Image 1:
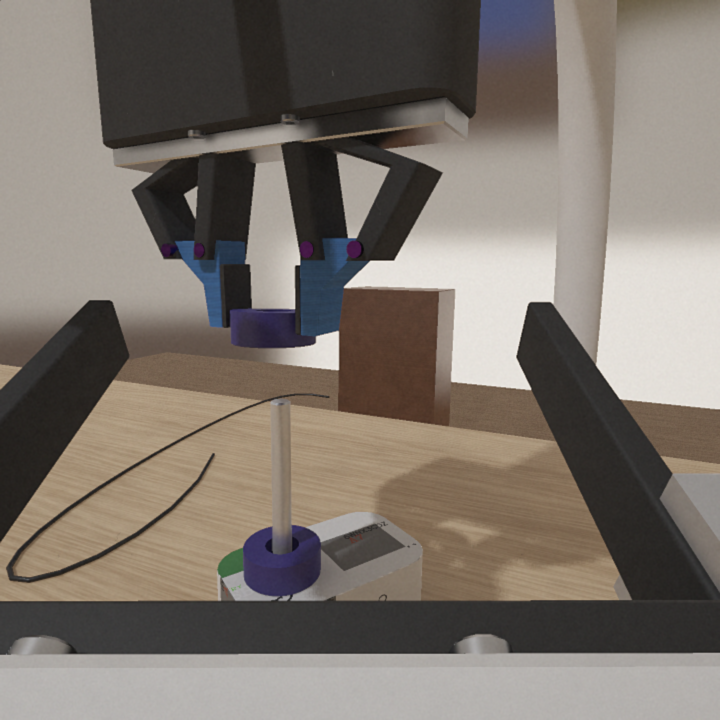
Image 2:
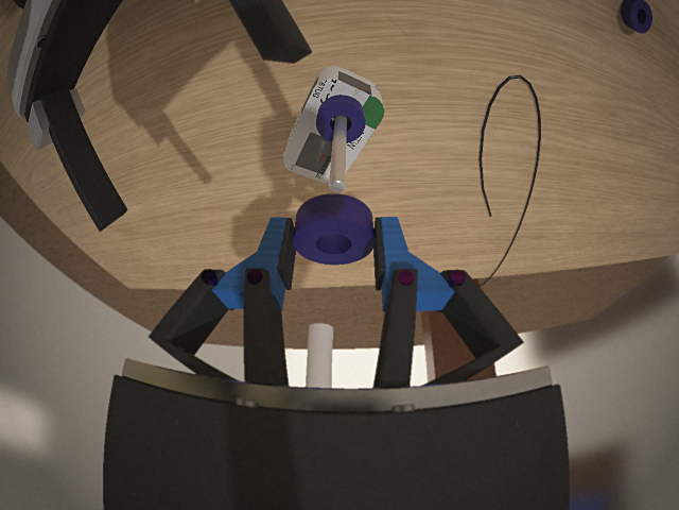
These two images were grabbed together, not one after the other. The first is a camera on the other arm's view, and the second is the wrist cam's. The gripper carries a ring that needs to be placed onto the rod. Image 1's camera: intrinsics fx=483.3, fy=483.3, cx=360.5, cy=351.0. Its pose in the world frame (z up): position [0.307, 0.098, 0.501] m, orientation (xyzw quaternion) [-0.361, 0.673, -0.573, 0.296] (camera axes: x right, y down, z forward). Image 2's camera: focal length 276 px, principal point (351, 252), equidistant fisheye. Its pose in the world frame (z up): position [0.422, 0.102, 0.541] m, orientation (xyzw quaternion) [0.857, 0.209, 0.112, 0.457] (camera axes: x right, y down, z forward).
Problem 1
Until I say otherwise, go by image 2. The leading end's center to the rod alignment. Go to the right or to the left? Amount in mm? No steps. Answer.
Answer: 0.4 mm right
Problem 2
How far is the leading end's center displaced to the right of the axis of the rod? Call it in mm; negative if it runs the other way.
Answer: -0.4
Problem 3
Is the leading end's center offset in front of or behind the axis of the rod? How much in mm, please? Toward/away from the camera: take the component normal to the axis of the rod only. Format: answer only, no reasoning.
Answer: 2.9 mm in front
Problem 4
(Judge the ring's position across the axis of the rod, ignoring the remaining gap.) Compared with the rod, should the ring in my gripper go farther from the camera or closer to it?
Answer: It should go farther from the camera.
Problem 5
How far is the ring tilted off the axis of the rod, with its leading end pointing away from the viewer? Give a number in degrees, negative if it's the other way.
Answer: -2
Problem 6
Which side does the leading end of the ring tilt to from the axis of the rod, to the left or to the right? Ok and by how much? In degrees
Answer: 1° left
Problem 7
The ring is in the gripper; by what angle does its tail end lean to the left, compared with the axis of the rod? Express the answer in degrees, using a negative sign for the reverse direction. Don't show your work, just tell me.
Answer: -1
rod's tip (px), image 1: (280, 400)
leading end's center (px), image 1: (274, 343)
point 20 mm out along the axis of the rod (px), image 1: (279, 342)
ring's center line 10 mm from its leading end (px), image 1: (274, 312)
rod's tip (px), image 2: (336, 187)
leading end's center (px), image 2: (334, 219)
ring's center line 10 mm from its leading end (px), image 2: (333, 243)
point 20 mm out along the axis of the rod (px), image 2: (335, 224)
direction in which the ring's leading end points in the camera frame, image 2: [-0.02, -0.85, 0.53]
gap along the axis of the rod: 20.1 mm
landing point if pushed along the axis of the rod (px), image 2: (336, 182)
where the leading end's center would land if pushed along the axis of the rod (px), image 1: (275, 402)
